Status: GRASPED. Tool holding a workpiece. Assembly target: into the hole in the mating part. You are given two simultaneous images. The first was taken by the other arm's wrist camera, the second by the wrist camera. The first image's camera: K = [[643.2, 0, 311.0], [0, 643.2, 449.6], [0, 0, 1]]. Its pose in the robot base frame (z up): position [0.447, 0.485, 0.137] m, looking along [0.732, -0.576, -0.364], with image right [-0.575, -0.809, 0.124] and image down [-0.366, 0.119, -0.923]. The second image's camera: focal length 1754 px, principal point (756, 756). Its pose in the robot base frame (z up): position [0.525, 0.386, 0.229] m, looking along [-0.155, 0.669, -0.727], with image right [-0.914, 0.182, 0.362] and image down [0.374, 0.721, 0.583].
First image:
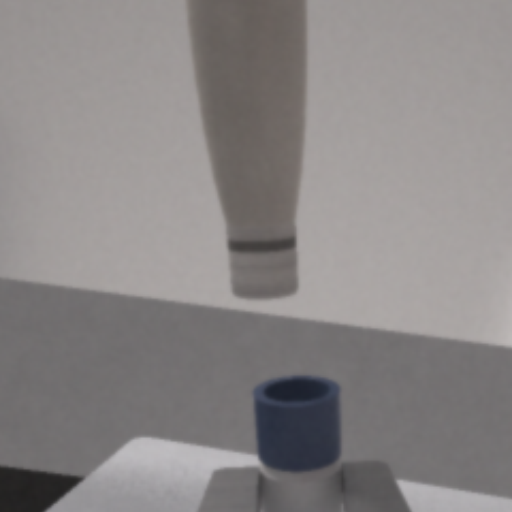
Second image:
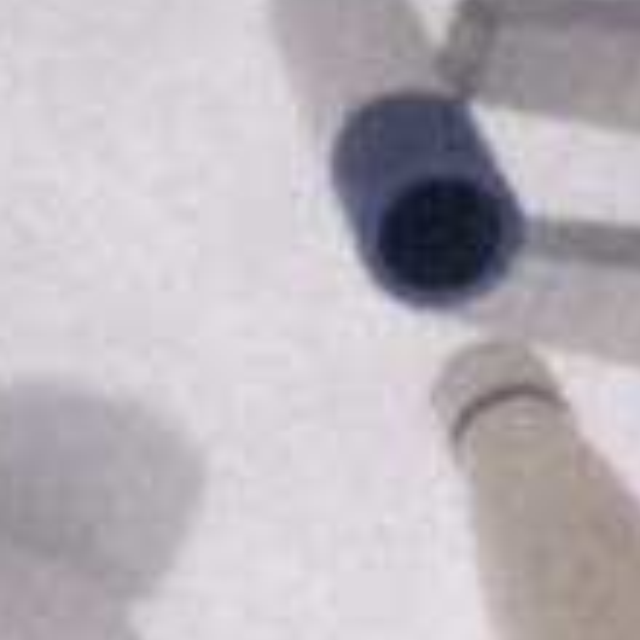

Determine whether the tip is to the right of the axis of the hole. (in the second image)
No

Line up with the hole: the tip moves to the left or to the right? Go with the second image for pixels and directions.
Right

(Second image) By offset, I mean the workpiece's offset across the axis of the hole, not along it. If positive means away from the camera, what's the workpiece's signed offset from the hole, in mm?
+3.1 mm

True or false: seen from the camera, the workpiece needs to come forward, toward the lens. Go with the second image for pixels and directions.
True
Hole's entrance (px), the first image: (296, 390)
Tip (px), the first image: (265, 292)
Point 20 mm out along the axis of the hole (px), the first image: (289, 230)
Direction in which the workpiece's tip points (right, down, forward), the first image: [0.03, 0.90, 0.43]
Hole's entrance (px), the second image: (441, 235)
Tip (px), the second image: (490, 388)
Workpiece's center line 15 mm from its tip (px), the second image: (557, 534)
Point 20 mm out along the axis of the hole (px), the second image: (523, 408)
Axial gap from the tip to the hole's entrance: 0.0130 m
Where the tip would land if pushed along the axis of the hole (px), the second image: (440, 279)
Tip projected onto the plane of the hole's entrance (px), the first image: (271, 393)

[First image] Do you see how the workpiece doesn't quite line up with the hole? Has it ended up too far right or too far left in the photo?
It's ended up too far left.

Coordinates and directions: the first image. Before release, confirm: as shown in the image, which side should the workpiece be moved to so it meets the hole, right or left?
Right
